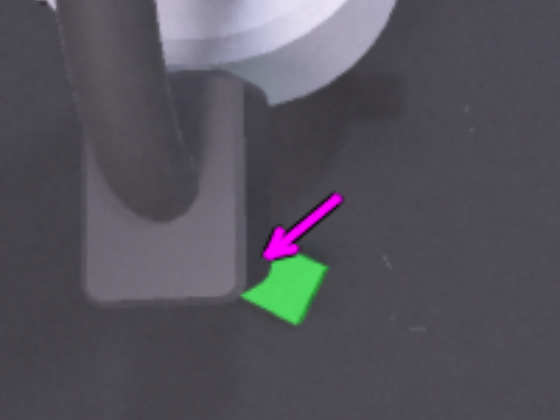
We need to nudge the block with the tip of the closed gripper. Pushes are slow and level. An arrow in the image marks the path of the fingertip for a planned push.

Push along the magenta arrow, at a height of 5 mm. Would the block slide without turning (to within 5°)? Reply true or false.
false

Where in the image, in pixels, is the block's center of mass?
[284, 281]

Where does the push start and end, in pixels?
From [337, 198] to [269, 254]
